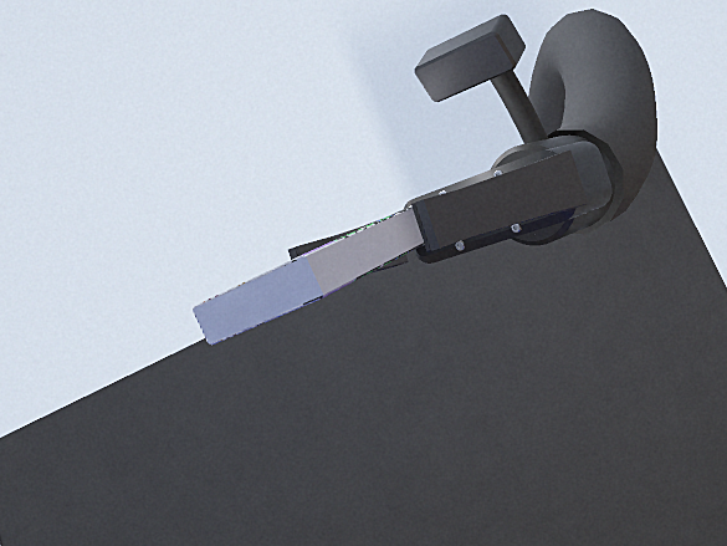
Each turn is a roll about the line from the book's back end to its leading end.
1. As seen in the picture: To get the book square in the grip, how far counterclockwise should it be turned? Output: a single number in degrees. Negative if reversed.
-4
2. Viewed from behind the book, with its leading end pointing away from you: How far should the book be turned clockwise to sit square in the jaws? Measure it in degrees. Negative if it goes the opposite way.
-4
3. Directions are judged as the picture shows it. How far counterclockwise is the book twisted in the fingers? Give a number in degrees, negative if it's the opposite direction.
+4
